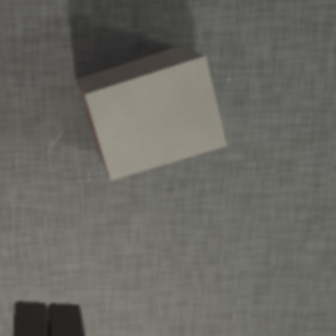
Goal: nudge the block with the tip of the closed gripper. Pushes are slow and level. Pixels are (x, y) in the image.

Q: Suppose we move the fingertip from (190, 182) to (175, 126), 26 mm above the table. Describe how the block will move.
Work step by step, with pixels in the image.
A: In the image, it goes mostly up.
The center of mass is at (145, 110).
The push's line passes right of the center of mass.
Pushing up, right of the center of mass, turns it counterclockwise.
Answer: It slides, and turns counterclockwise by about 20° (seen from above).
